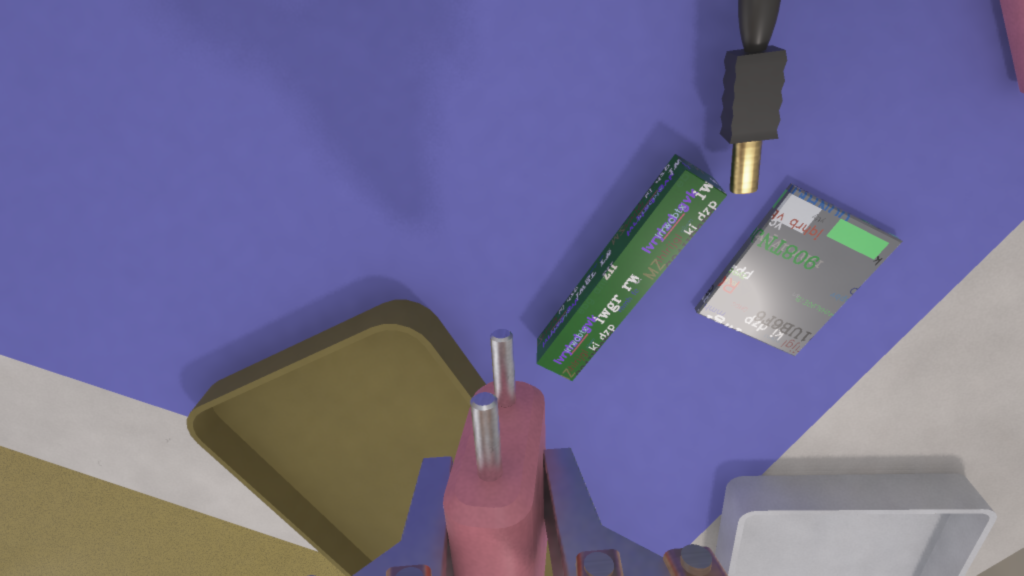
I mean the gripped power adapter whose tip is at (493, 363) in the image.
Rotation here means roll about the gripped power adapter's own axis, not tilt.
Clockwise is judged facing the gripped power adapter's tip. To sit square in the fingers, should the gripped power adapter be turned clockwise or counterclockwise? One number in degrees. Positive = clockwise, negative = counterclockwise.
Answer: -11
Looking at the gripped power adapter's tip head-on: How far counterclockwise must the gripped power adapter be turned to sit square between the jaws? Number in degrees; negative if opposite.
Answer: 11
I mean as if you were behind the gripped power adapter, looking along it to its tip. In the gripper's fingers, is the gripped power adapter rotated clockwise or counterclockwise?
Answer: counterclockwise
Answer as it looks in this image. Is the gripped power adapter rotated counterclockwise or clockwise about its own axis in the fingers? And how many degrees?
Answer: clockwise, 11 degrees
